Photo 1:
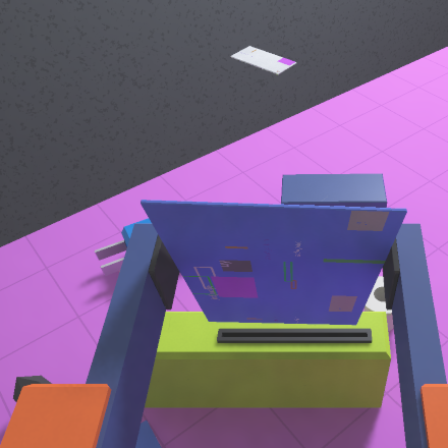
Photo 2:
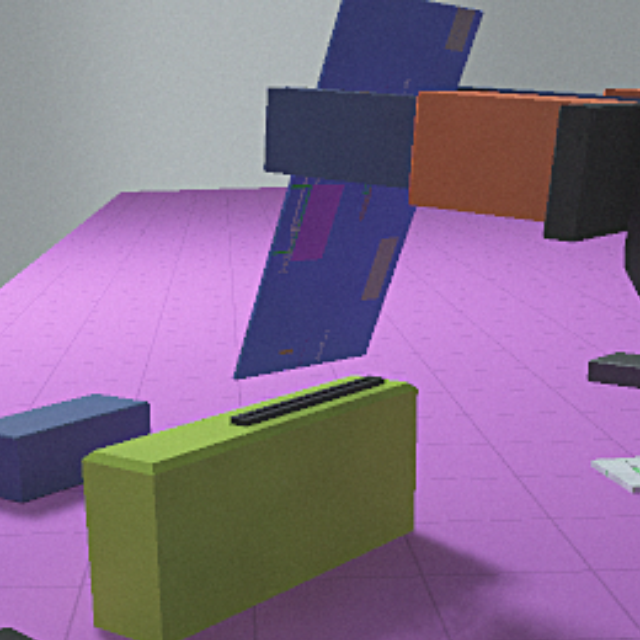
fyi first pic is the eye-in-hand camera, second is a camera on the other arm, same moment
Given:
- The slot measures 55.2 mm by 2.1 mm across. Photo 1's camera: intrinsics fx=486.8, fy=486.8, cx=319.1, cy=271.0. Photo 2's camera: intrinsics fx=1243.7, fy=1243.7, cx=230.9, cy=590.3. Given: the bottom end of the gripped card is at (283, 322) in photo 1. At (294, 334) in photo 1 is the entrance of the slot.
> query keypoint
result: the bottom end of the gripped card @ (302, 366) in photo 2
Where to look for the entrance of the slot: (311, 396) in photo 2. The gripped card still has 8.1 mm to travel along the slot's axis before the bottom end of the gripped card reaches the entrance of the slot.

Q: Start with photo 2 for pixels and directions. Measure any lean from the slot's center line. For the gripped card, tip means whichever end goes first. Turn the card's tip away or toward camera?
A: toward
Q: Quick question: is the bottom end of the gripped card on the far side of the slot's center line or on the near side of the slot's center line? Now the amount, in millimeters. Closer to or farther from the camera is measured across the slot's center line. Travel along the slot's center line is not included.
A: 3.2 mm to the near side
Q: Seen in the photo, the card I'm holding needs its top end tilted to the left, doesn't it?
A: Yes
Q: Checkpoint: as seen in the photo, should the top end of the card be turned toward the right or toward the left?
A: left
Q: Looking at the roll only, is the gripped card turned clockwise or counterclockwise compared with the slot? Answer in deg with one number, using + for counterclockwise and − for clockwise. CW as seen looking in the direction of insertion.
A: 0
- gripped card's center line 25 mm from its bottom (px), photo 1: (281, 300)
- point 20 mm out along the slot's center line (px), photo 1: (292, 302)
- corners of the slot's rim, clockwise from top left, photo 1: (223, 332), (366, 332), (366, 336), (222, 336)
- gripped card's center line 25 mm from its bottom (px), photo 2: (333, 271)
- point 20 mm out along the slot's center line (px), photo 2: (311, 316)
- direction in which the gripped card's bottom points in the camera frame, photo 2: [-0.26, 0.82, 0.51]
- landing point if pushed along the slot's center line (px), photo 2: (303, 399)
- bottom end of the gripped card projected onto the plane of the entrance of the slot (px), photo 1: (284, 334)
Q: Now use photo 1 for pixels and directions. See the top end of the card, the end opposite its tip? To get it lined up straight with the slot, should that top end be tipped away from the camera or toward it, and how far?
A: Away from the camera, 20 degrees.
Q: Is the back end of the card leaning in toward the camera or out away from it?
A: toward
